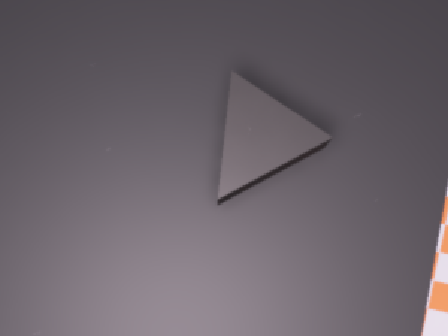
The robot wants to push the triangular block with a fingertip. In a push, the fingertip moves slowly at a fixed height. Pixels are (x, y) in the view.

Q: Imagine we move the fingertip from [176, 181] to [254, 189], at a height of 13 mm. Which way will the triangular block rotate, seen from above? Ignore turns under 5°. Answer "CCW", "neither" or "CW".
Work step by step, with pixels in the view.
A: In the view, it goes mostly right.
The center of mass is at [259, 141].
The push's line passes below the center of mass.
Pushing right, below the center of mass, turns it counterclockwise.
Answer: CCW
